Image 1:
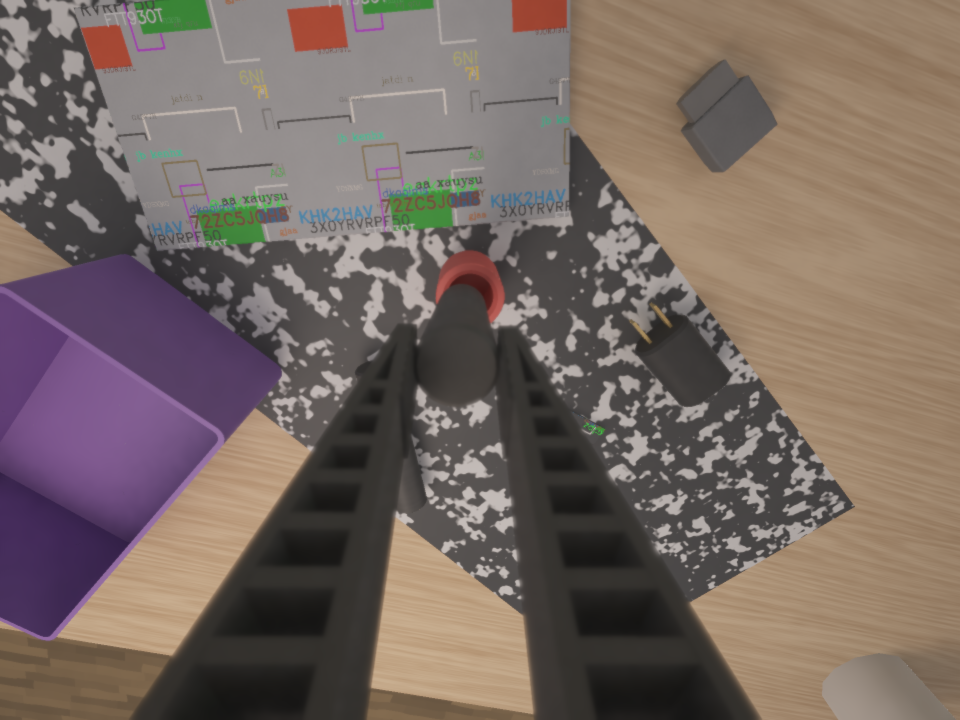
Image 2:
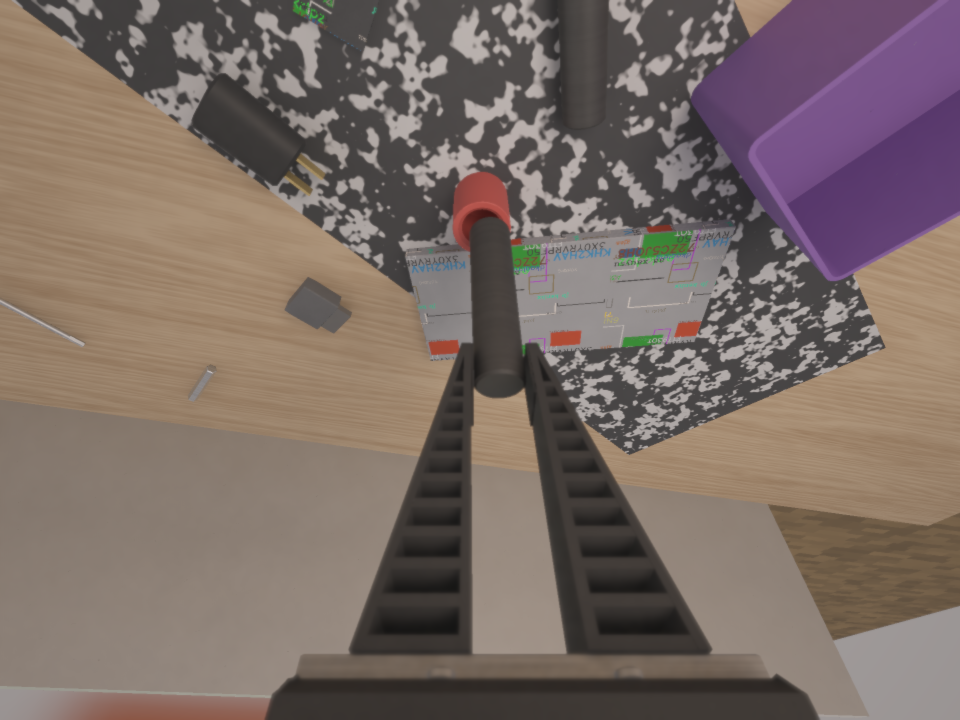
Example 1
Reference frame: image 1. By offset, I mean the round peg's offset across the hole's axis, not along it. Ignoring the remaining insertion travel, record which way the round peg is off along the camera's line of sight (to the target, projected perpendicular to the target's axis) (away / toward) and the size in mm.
Away, 2 mm
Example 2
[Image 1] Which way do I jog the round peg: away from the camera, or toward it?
toward
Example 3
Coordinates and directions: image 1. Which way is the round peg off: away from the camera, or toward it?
away
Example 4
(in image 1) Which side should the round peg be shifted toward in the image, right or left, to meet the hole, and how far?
Right, 4 mm
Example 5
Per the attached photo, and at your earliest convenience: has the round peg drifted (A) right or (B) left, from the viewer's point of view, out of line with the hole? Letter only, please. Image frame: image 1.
B
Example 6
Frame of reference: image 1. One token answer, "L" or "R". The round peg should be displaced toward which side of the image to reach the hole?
R
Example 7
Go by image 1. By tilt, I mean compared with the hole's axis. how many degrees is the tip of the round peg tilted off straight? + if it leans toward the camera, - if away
-8°
